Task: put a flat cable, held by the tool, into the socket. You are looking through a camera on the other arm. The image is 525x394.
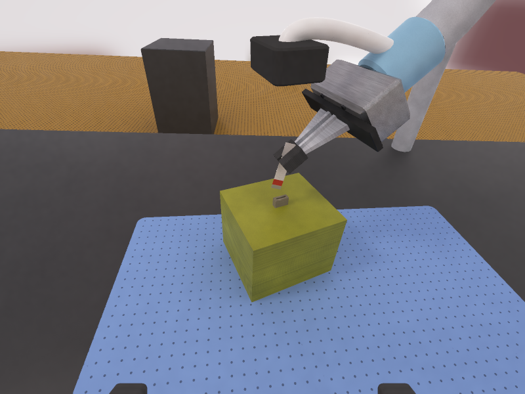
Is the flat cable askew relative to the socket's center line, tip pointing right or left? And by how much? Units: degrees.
left, 11.9°
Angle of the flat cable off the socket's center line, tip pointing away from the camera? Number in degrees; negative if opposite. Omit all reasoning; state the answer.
-9.5
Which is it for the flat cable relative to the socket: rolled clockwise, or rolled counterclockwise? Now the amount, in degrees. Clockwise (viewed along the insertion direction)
Unclear from this view: somewhere between 36.0° clockwise and 5.0° counterclockwise. A closer look or another angle would help.
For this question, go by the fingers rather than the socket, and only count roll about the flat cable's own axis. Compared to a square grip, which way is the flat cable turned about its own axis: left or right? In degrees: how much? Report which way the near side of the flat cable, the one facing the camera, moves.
Unclear from this view: somewhere between 47.0° left and 7.0° left. A closer look or another angle would help.
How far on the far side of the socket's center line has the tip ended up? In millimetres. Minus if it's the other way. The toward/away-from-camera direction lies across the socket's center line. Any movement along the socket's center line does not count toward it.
-1
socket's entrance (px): [281, 197]
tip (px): [275, 188]
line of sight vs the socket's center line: 52.5°
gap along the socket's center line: 11 mm
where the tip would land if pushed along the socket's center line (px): [275, 197]
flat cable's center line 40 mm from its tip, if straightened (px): [278, 153]
